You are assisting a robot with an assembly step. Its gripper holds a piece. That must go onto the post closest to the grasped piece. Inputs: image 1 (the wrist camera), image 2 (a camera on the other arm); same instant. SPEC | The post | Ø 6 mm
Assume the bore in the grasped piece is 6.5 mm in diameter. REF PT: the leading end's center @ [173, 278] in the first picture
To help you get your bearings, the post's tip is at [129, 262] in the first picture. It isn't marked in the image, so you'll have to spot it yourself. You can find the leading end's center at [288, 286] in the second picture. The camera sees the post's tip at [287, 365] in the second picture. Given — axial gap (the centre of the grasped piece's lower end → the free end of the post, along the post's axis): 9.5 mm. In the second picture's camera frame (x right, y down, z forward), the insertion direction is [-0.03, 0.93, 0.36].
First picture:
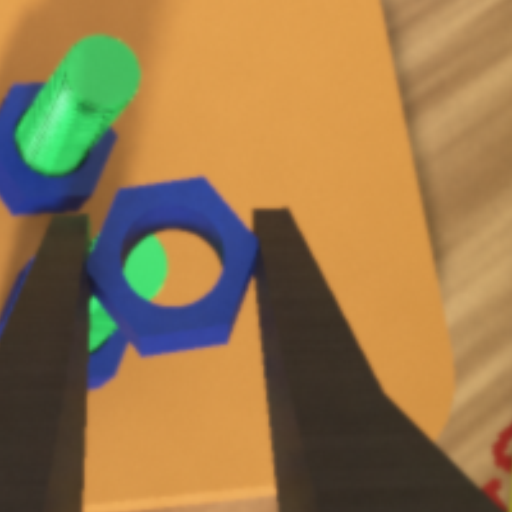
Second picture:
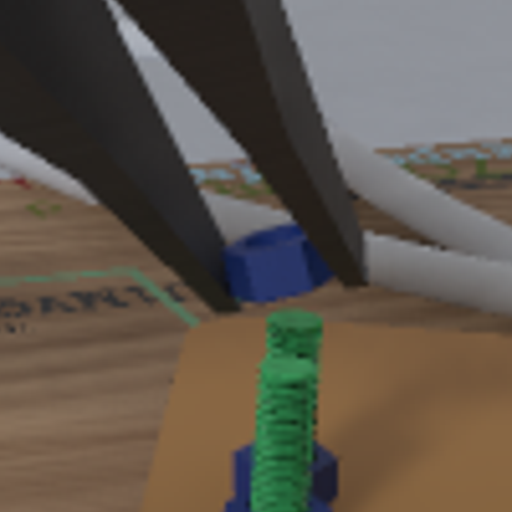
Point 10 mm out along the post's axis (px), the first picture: [172, 220]
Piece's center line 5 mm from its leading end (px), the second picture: [275, 238]
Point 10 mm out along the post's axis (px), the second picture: [293, 269]
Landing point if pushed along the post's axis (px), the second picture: [282, 377]
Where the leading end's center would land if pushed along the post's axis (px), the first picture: [131, 314]
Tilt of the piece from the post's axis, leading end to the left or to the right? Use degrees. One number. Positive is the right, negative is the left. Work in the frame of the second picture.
18
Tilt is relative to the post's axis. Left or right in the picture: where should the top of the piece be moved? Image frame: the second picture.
Right
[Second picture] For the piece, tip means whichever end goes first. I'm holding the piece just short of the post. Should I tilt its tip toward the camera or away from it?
Away from the camera.
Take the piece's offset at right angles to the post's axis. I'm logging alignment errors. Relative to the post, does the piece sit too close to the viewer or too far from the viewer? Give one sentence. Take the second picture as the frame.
It sits too close to the viewer.
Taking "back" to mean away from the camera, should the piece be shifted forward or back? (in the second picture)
back
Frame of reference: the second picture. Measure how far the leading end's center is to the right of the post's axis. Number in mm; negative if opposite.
-0.5
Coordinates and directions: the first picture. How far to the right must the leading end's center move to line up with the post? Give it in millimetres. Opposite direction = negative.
-0.2
